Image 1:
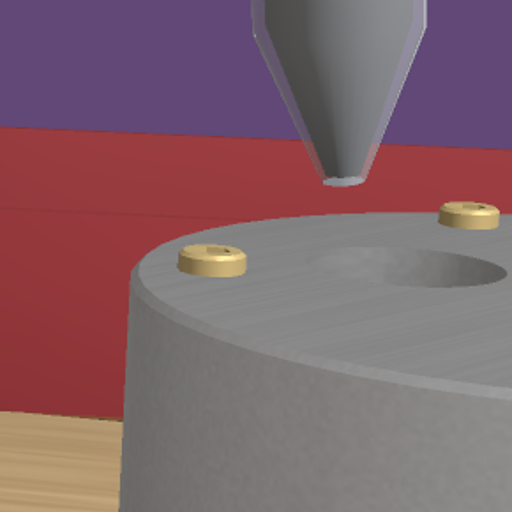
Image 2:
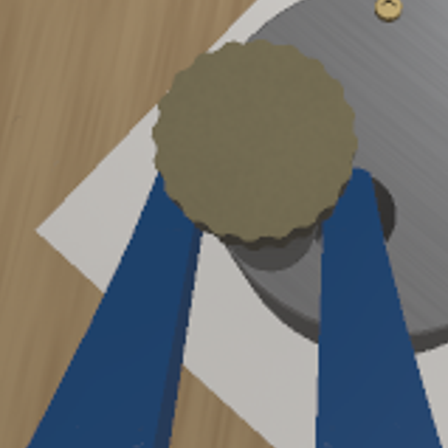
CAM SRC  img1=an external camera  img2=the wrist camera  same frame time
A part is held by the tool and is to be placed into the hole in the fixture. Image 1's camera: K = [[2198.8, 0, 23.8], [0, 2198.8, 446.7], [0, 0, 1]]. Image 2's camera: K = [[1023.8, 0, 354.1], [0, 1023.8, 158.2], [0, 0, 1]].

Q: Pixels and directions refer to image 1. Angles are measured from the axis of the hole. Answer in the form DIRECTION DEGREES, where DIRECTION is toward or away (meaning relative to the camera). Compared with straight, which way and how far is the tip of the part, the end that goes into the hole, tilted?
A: away 4
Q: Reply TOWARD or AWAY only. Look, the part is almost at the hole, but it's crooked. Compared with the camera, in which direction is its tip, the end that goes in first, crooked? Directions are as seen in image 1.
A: AWAY
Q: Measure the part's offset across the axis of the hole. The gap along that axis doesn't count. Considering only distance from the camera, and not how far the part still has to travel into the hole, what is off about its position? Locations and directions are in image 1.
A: It is too far from the camera
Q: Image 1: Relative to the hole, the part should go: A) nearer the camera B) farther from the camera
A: A
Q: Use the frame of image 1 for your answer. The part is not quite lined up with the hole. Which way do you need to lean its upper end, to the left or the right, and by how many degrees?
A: To the right, 6°
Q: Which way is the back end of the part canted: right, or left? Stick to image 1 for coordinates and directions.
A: It's canted left.
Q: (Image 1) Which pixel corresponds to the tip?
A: x=343, y=181
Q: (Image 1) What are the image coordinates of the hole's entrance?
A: x=405, y=266
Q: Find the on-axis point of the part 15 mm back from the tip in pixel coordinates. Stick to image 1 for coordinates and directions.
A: x=339, y=38
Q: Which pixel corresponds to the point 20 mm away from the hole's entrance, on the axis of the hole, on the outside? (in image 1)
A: x=423, y=60
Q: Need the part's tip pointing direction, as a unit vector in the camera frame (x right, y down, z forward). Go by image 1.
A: [0.07, 0.94, 0.33]
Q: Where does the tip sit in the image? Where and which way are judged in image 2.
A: x=272, y=234
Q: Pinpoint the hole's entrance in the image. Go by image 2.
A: x=351, y=214
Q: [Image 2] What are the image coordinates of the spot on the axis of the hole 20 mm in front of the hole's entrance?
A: x=351, y=193
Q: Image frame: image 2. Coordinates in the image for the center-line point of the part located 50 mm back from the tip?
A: x=267, y=206
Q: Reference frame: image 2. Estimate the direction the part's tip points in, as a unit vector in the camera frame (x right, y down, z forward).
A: [-0.06, 0.17, 0.98]
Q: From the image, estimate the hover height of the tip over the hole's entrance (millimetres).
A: 5 mm
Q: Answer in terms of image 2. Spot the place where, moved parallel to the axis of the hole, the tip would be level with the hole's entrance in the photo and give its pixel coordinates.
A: x=274, y=239
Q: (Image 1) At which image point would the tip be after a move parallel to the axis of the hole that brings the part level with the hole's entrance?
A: x=339, y=232
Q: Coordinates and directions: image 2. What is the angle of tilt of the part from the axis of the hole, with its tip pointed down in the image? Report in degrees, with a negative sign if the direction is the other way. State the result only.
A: -6
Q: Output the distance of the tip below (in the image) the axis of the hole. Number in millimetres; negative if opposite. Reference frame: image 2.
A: 5
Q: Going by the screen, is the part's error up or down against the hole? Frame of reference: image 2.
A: The error is down on the screen.
